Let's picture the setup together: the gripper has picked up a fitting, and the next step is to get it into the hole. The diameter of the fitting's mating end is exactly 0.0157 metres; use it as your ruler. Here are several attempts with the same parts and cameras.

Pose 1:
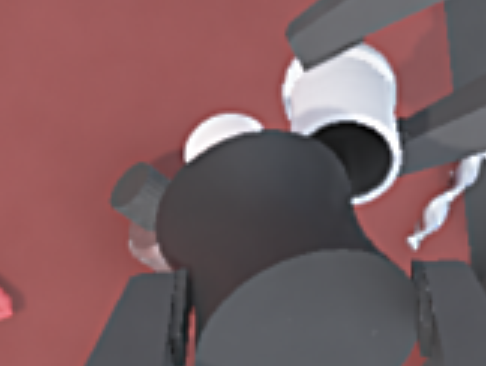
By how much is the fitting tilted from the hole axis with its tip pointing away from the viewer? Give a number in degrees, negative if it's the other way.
1
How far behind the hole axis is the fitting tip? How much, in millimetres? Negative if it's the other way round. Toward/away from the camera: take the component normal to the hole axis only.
-4.9

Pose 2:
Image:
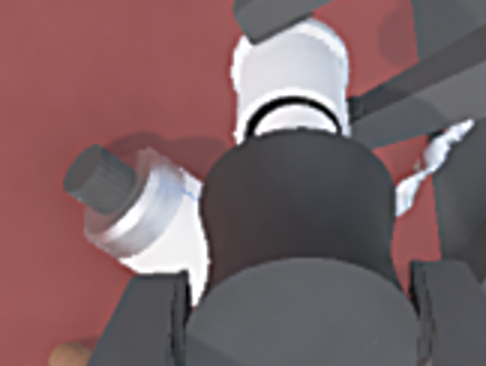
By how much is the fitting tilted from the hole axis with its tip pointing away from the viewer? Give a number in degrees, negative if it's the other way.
0
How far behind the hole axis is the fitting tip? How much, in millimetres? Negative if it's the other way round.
-0.4

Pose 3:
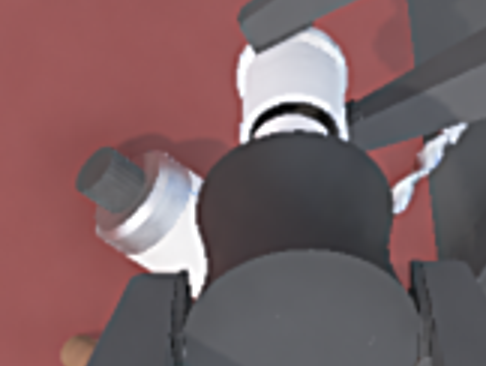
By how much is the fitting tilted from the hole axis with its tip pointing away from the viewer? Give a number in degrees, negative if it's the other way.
3
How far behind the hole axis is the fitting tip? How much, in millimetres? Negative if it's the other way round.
-5.4

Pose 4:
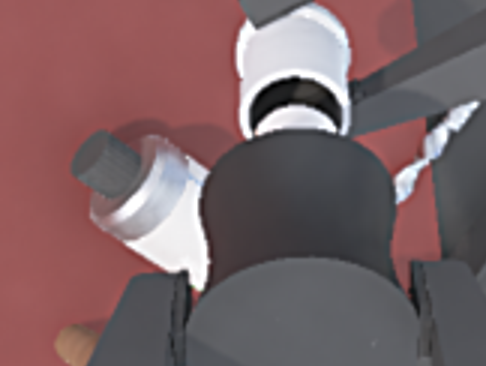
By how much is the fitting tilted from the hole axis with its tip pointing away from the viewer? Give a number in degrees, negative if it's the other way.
0
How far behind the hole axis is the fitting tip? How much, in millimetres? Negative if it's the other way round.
0.0

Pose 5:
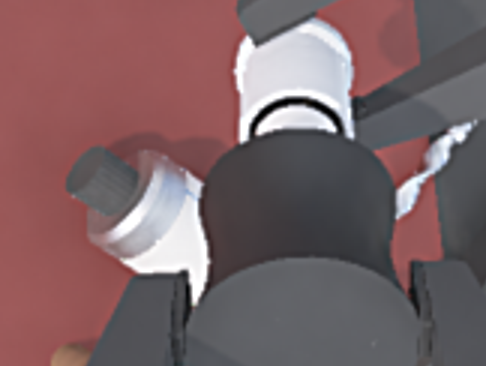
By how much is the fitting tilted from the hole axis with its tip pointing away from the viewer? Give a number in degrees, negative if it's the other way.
0
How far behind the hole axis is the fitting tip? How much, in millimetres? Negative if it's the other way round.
0.0

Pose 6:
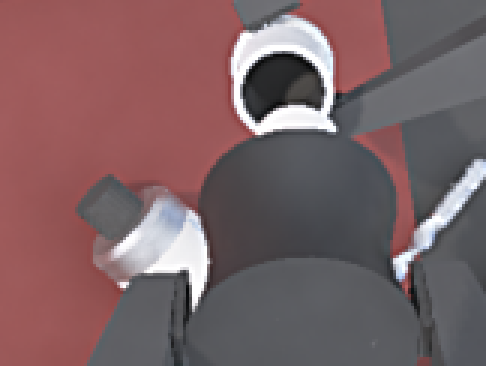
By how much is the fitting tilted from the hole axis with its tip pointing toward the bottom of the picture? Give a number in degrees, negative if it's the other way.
-16
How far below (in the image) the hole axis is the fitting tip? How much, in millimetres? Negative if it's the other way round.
1.4

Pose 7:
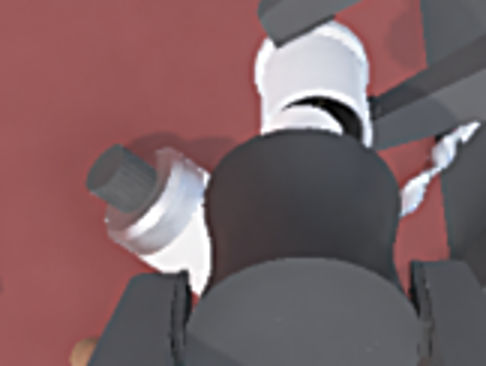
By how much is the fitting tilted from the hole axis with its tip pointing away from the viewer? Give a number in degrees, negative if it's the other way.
0
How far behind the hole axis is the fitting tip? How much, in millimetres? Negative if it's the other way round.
-3.7

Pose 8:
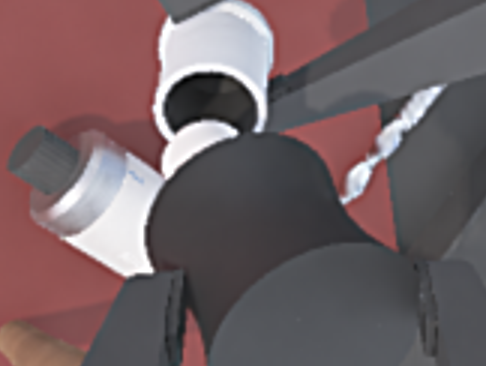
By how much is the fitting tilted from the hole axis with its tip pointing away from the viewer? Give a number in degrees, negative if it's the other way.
6
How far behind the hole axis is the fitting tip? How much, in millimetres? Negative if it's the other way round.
2.0
